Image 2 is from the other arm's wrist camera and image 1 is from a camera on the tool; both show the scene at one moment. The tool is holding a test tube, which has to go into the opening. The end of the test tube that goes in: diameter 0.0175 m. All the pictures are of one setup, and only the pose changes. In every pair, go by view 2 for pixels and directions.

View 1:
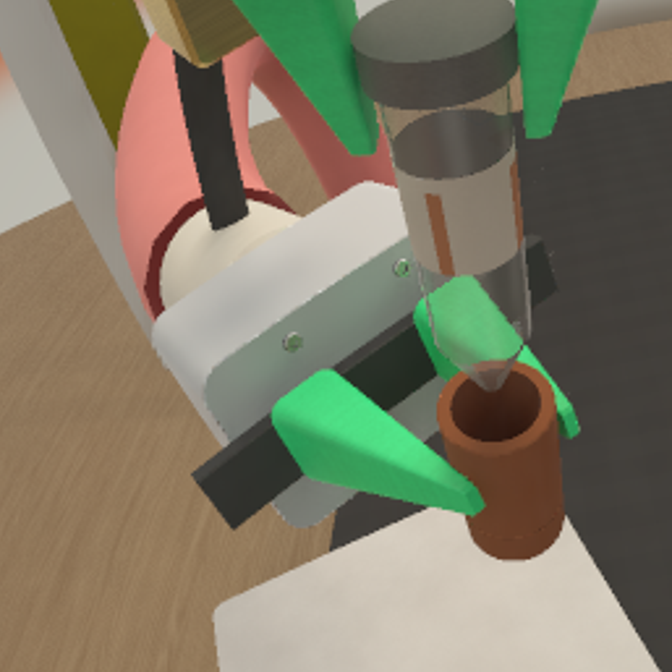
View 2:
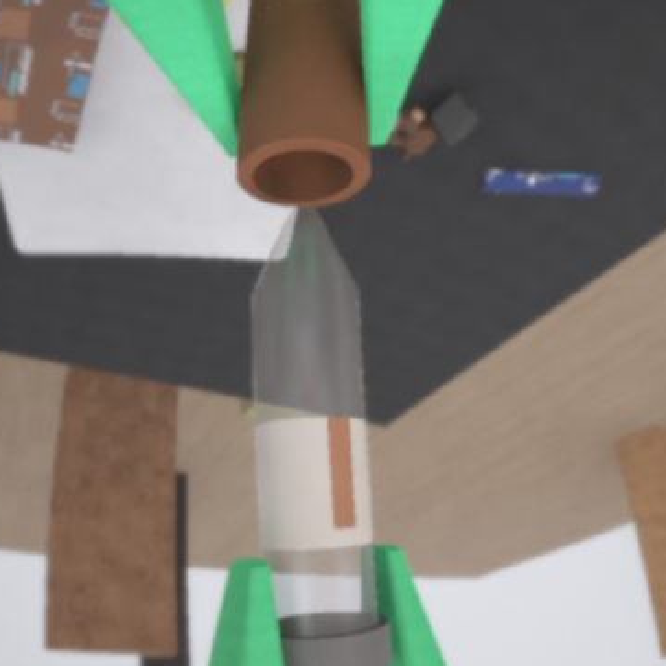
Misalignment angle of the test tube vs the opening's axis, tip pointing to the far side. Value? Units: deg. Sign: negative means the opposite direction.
0
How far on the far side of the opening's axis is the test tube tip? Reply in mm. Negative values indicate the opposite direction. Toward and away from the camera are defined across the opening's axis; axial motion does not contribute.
0.0
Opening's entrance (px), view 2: (303, 177)
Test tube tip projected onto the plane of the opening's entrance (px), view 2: (303, 177)
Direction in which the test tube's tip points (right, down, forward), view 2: [-0.07, -0.99, 0.08]

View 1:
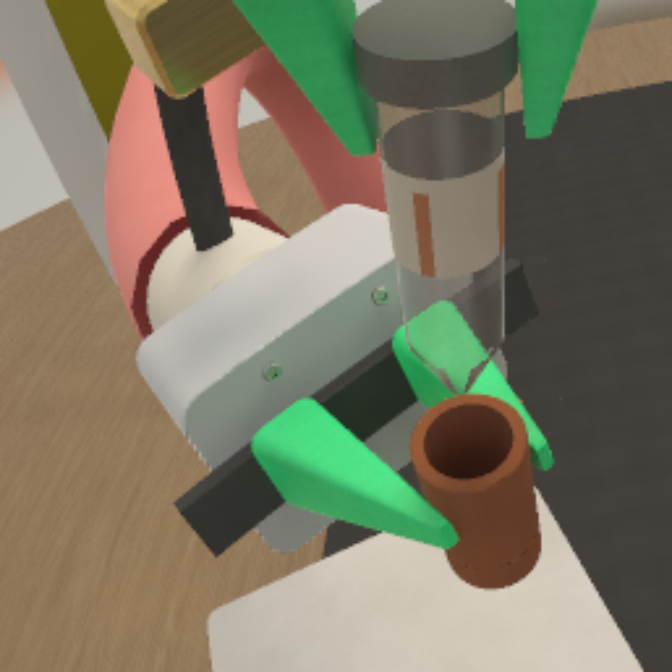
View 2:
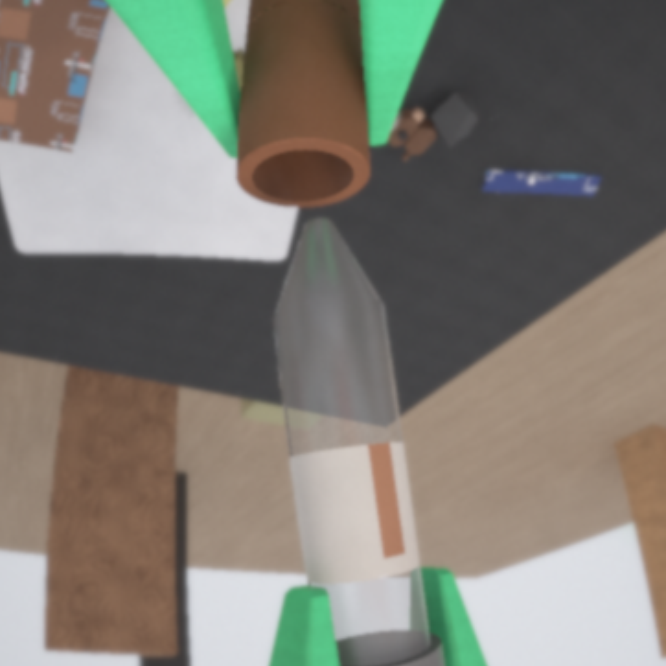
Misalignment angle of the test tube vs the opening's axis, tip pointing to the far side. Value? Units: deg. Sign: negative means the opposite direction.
-2
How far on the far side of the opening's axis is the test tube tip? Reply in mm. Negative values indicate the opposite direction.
-4.1
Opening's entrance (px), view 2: (303, 177)
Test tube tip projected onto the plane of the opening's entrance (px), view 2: (317, 164)
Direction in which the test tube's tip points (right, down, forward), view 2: [-0.14, -0.99, 0.04]

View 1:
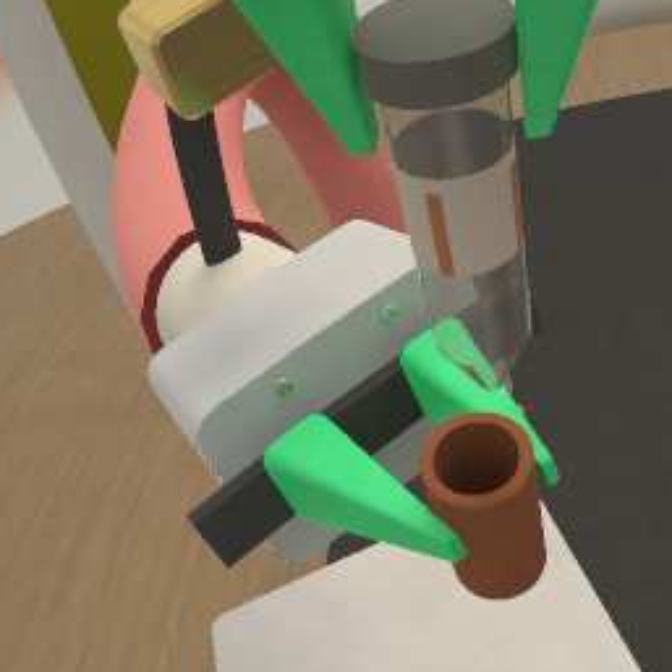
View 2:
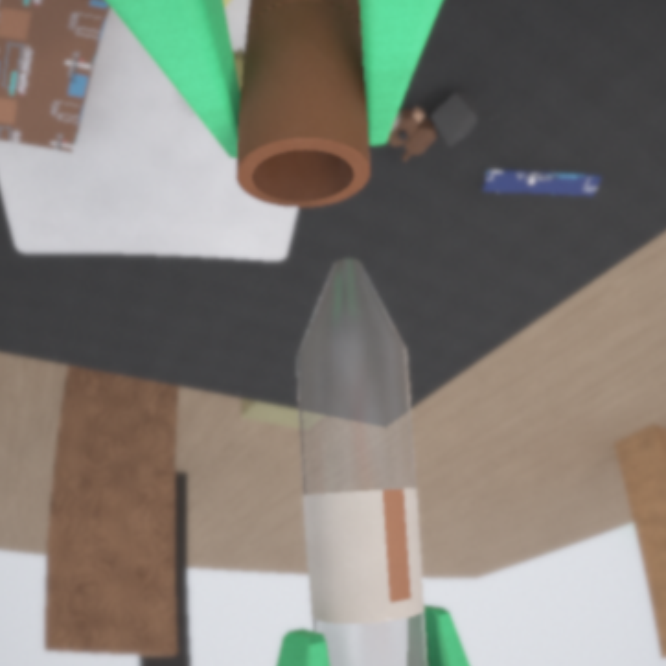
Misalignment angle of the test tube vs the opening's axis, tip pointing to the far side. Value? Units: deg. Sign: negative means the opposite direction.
0
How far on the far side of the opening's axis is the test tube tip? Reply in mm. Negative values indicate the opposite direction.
-1.3
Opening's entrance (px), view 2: (303, 177)
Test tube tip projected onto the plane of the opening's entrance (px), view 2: (343, 171)
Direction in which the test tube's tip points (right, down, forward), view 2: [-0.07, -0.99, 0.08]

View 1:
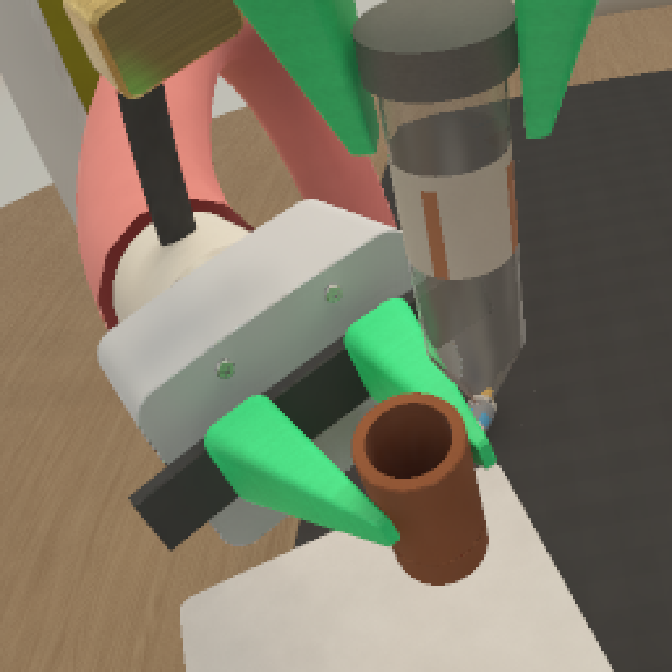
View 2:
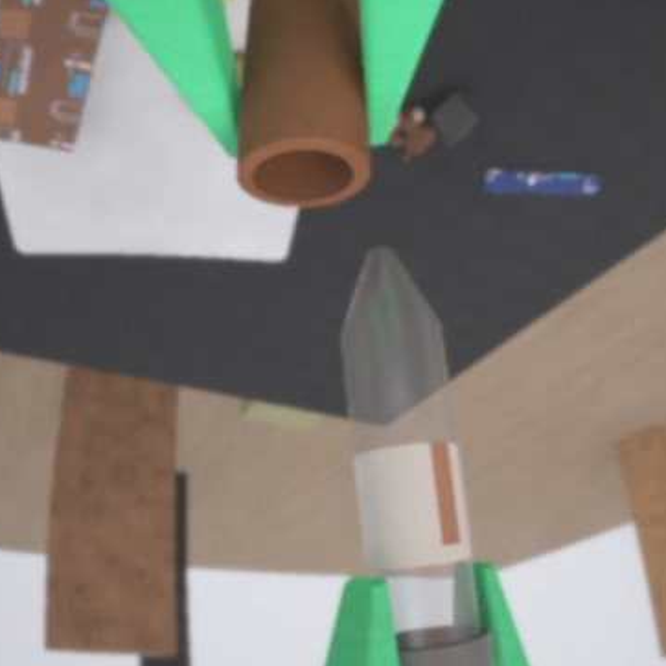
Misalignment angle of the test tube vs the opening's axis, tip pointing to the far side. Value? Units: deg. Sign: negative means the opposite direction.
+4
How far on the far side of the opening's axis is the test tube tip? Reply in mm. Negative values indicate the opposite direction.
+8.9
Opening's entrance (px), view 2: (303, 177)
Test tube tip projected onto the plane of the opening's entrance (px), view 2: (377, 197)
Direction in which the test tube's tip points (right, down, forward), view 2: [-0.12, -0.98, 0.14]

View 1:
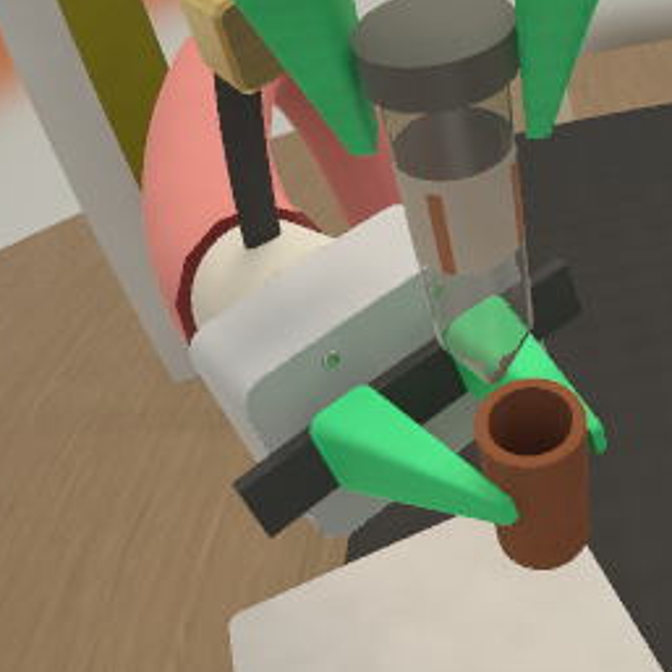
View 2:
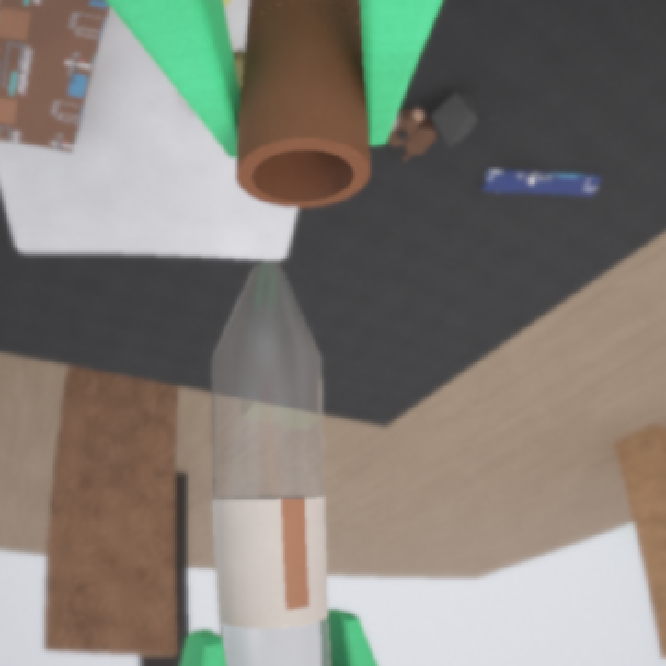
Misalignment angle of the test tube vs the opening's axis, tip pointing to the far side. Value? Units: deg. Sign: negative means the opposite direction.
-2
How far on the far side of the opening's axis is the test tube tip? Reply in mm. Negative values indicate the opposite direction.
-1.4
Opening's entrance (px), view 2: (303, 177)
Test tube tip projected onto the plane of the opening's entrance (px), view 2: (269, 173)
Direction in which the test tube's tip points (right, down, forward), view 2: [-0.03, -1.00, 0.04]
